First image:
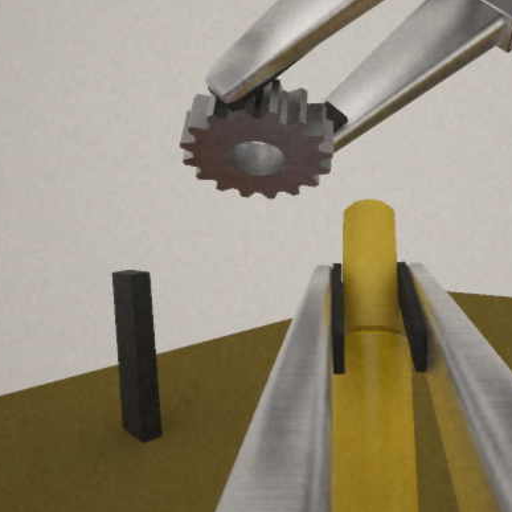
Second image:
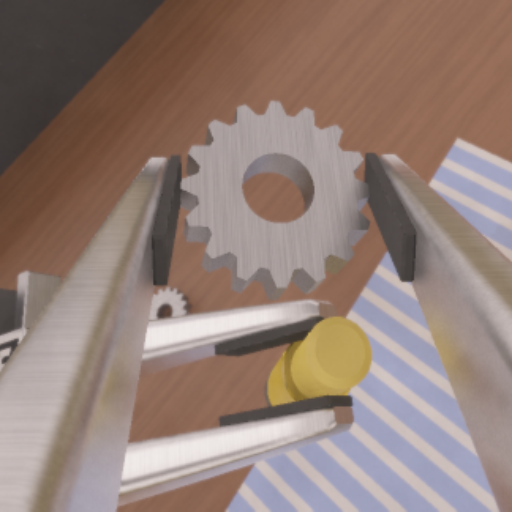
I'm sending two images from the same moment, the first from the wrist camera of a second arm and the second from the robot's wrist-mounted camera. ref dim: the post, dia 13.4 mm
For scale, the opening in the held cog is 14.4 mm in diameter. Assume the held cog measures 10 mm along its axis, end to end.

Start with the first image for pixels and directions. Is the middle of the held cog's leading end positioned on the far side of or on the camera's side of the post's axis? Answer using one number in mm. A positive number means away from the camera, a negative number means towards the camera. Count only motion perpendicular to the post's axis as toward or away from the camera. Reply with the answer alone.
-9.5

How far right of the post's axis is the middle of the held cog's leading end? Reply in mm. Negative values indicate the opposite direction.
-29.0

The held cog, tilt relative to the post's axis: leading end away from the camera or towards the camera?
towards

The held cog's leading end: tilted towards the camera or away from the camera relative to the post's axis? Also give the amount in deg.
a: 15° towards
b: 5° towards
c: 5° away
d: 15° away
b
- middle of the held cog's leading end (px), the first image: [257, 159]
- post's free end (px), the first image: [368, 207]
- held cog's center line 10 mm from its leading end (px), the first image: [260, 128]
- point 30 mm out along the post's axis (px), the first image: [367, 114]
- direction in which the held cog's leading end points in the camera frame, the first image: [-0.01, 0.80, -0.59]
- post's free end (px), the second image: [340, 350]
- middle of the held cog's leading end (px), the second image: [270, 204]
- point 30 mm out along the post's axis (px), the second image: [370, 325]
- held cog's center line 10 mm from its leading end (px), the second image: [278, 187]
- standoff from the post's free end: 7.7 mm
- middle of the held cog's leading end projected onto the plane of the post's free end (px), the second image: [267, 215]
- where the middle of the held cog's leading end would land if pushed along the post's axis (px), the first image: [254, 186]
